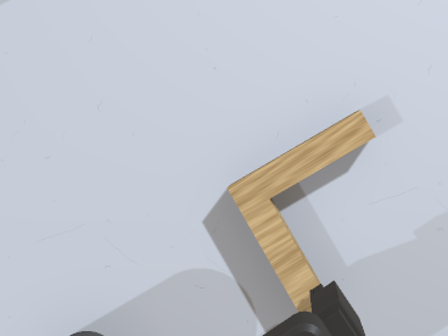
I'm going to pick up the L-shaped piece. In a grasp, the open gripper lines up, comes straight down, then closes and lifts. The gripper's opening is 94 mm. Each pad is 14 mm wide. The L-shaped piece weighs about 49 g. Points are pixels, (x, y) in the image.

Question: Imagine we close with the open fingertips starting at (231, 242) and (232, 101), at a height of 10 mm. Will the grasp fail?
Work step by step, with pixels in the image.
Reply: Way in: clear.
The fingers overlap it by 12 mm from their tips.
They meet a corner or a slope.
That's too steep for friction to hold.
Answer: Yes.
